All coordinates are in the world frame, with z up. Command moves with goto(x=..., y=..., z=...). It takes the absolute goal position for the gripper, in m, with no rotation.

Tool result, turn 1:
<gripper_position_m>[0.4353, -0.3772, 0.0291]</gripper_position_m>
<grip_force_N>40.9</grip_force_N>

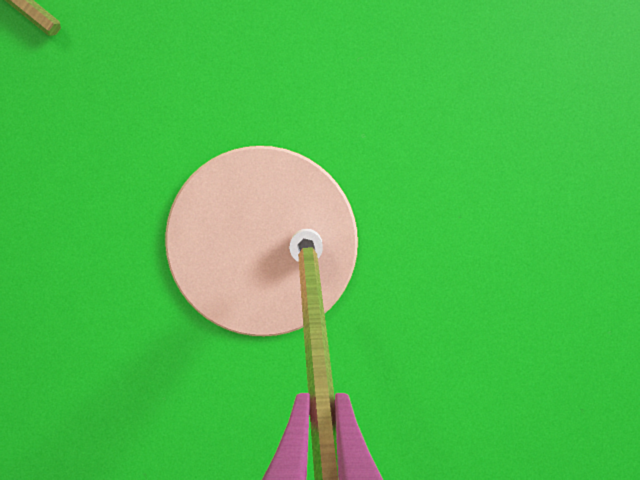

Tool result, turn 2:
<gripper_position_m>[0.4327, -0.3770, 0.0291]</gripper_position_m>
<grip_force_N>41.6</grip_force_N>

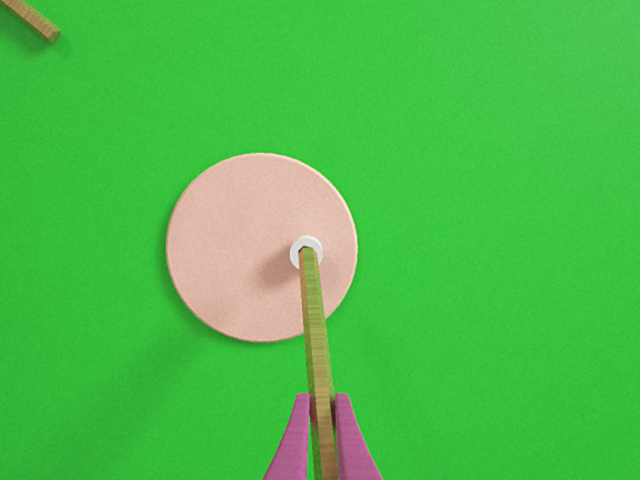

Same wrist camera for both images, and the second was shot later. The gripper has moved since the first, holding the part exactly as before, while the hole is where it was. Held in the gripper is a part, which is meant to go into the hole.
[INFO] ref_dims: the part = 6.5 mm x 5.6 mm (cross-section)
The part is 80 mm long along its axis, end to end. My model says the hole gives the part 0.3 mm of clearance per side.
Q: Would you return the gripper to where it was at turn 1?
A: goto(x=0.4353, y=-0.3772, z=0.0291)
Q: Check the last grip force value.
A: 41.6 N
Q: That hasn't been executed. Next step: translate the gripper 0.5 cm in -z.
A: goto(x=0.4327, y=-0.3770, z=0.0241)
